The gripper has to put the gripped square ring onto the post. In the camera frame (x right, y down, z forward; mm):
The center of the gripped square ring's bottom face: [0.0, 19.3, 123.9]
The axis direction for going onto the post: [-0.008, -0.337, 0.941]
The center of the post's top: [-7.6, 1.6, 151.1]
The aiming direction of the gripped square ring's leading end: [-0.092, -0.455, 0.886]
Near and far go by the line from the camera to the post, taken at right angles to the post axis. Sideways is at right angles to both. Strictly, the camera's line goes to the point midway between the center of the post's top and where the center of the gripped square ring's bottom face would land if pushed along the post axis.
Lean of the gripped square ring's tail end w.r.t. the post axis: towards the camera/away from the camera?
away
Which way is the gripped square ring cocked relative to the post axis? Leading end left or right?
left
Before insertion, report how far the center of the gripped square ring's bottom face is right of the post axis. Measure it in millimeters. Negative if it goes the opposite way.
8
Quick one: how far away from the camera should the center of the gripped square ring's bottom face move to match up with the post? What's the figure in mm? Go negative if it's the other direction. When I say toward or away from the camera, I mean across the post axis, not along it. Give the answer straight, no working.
-7
